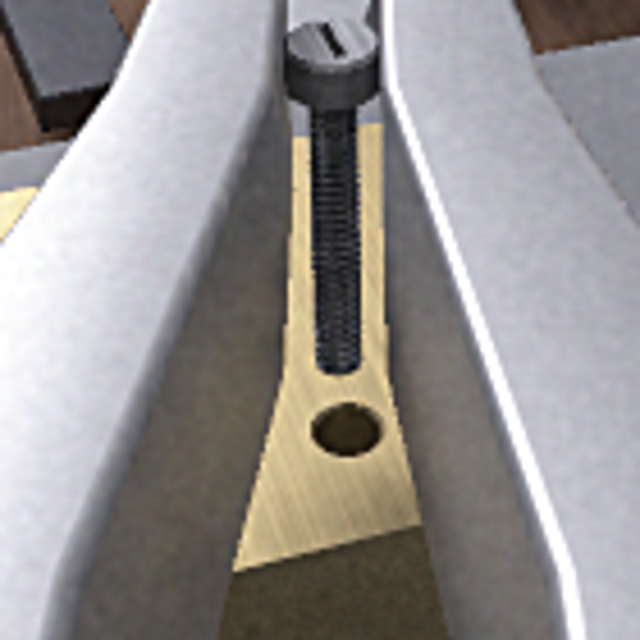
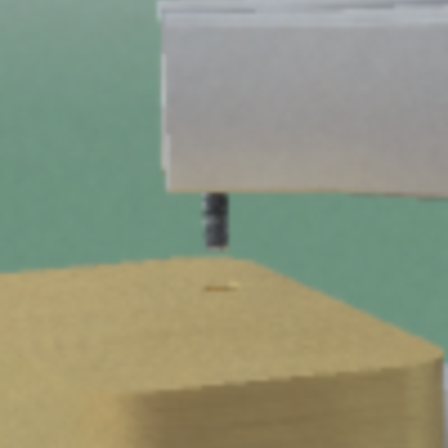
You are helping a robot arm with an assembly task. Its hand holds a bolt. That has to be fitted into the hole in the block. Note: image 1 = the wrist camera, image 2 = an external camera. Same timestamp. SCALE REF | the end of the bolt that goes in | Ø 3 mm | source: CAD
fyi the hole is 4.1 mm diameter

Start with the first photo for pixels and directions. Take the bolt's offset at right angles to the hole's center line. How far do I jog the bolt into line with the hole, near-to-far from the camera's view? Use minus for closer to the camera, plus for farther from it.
-0.7 mm
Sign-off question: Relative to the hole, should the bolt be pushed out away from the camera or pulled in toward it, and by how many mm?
In toward the camera, 0.7 mm
